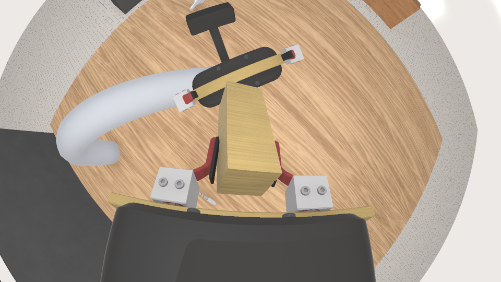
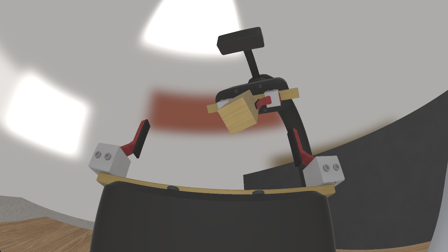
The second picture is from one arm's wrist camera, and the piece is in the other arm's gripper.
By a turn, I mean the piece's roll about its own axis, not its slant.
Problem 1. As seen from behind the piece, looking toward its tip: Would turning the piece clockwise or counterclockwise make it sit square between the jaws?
Counterclockwise
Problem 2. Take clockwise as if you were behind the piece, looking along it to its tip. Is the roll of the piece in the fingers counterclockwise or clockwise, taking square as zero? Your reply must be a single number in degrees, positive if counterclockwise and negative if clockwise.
-16
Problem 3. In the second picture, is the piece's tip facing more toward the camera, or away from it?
Toward
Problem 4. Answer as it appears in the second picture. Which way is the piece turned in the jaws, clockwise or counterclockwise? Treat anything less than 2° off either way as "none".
Counterclockwise
